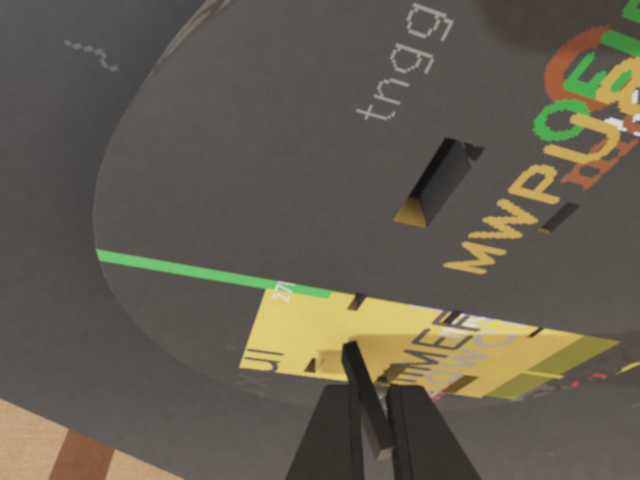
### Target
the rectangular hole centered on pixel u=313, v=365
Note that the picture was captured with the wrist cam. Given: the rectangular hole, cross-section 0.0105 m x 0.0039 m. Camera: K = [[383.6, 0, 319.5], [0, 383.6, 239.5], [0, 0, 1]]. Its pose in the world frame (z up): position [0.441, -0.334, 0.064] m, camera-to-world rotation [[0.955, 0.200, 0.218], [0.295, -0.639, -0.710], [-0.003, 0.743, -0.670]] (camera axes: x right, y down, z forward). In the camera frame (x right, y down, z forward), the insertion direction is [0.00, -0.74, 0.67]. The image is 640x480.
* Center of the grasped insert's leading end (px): (348, 350)
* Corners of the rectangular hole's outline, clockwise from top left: (312, 357), (325, 359), (315, 373), (302, 371)
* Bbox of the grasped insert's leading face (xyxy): [340, 339, 356, 361]
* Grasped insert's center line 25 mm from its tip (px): (384, 450)
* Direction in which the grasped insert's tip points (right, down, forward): [-0.28, -0.71, 0.64]
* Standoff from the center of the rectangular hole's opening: 1.6 mm
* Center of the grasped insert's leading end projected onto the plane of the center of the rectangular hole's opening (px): (347, 345)
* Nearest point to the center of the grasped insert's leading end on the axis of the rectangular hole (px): (313, 370)
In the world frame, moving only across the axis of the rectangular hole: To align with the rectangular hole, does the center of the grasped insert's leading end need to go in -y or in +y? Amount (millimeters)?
-y, 15.1 mm
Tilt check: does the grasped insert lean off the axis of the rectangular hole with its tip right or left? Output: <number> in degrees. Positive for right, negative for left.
-17
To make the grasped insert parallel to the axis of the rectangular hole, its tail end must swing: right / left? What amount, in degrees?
Left, 17 deg
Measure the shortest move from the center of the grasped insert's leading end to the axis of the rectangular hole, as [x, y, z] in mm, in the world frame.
[-5.1, -15.1, 0.0]
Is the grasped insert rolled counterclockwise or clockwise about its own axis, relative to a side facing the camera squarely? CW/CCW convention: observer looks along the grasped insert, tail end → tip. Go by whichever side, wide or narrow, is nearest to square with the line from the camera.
Clockwise
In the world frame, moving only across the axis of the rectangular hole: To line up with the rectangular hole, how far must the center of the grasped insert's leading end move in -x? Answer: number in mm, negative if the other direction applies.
5.1
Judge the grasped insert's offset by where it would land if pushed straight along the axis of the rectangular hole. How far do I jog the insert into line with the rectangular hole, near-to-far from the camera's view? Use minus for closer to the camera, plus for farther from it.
+12.7 mm
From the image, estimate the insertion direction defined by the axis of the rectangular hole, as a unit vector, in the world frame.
[0.00, 0.00, -1.00]
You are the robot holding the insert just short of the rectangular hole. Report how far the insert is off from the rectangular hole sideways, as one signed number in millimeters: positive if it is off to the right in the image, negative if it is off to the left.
+9.7 mm
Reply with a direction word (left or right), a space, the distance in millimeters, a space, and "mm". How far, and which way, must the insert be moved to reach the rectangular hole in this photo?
left 9.7 mm
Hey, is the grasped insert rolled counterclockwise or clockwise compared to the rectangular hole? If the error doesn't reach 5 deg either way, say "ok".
Counterclockwise
